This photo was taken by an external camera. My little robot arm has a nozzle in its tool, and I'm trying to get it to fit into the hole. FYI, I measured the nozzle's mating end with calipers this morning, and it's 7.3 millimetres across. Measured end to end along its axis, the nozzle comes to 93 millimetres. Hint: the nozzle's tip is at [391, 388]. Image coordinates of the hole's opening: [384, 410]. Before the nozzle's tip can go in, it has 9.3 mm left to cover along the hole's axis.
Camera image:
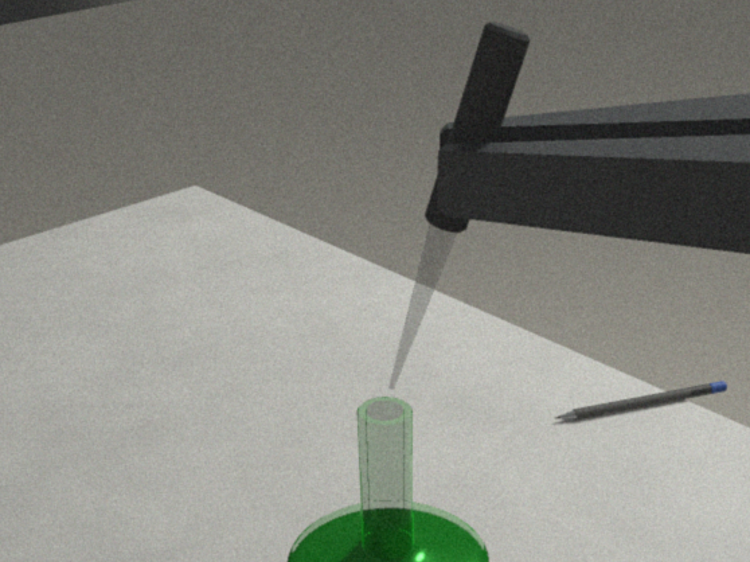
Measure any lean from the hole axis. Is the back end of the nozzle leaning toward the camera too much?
No
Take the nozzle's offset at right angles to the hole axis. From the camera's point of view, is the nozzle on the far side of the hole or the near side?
The near side
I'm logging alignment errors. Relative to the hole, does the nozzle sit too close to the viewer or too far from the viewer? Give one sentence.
It sits too close to the viewer.
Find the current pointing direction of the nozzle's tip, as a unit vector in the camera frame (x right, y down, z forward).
[-0.29, 0.83, 0.48]
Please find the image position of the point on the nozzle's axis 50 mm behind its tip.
[449, 210]
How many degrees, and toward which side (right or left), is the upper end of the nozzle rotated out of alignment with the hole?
18° to the right
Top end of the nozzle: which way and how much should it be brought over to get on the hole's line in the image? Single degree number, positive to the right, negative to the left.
-18°
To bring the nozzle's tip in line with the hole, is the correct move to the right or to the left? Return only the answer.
left
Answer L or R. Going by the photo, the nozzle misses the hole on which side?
R
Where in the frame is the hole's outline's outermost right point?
[403, 410]
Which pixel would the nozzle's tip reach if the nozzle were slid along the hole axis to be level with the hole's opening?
[391, 417]
